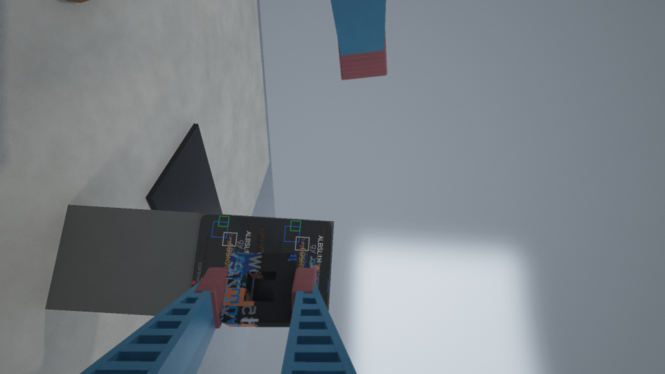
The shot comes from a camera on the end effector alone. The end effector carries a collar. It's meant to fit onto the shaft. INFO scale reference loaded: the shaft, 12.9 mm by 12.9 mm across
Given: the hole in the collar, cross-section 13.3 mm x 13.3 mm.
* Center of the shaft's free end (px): (265, 293)
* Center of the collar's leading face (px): (264, 292)
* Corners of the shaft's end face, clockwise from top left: (254, 279), (279, 280), (277, 307), (251, 305)
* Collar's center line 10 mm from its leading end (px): (261, 287)
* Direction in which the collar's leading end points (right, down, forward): [-0.03, 0.51, 0.86]
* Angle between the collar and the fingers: 50 degrees
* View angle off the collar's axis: 16 degrees

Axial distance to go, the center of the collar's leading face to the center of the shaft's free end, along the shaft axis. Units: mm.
Unclear when looking along the axis: probably 2 to 20 mm. A side view would settle it.
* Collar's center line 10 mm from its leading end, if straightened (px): (260, 295)
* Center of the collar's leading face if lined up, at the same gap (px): (263, 294)
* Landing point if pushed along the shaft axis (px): (267, 290)

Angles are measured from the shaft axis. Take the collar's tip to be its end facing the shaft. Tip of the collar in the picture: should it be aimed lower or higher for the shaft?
higher

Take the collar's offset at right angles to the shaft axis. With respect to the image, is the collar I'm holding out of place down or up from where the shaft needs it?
up

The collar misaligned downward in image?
No

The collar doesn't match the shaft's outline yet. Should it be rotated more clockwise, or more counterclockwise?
It should be rotated more clockwise.

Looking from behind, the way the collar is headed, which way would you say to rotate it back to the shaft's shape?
Clockwise.
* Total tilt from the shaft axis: 20 degrees
